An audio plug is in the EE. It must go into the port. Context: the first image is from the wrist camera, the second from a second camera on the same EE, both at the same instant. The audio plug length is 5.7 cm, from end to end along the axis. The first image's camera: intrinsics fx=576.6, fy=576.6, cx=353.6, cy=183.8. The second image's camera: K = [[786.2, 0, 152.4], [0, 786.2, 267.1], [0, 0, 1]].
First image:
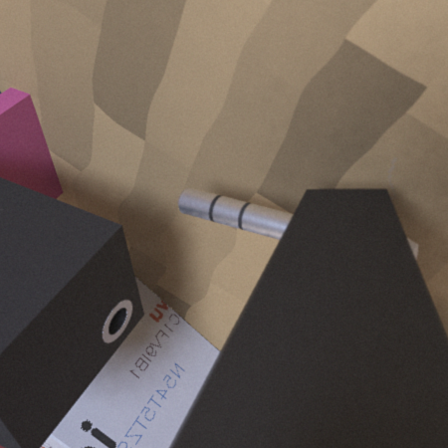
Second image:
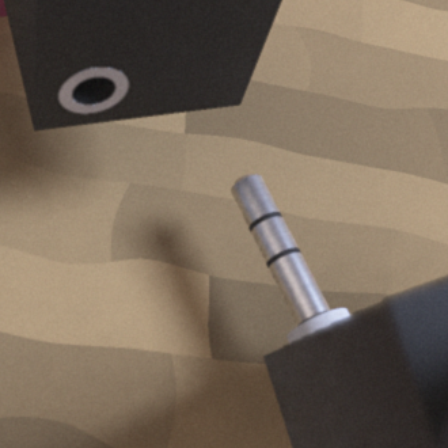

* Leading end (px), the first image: (183, 199)
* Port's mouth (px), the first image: (117, 321)
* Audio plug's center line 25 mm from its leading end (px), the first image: (278, 224)
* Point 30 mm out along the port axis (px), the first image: (224, 367)
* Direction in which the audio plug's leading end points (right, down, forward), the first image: [-0.94, -0.22, 0.27]
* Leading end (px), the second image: (244, 180)
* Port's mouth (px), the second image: (93, 91)
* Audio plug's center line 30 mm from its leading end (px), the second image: (316, 323)
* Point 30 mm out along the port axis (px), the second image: (140, 259)
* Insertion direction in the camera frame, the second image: [-0.25, -0.89, 0.39]
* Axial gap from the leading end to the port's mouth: 8.3 mm
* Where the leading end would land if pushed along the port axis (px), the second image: (231, 143)
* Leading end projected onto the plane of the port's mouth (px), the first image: (153, 188)

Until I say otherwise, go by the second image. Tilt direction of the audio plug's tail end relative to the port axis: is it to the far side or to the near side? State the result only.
Far side

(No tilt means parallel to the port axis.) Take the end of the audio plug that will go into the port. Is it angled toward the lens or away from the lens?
Toward the lens

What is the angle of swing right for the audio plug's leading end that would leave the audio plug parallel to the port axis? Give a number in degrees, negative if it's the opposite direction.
7

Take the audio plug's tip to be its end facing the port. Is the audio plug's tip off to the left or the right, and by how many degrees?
The left, 7°

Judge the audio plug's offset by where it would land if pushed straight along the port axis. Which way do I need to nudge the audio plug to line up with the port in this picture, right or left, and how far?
Left, 19.7 mm

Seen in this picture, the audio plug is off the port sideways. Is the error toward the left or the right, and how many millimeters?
Toward the right, 19.7 mm

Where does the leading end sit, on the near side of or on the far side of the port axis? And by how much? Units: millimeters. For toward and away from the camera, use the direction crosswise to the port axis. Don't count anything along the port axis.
Far side, 29.1 mm

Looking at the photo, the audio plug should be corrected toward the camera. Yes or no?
Yes

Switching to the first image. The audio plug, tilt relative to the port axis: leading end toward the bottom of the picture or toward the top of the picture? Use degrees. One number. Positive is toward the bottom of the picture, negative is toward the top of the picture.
4

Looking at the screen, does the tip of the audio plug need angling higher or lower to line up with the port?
Higher
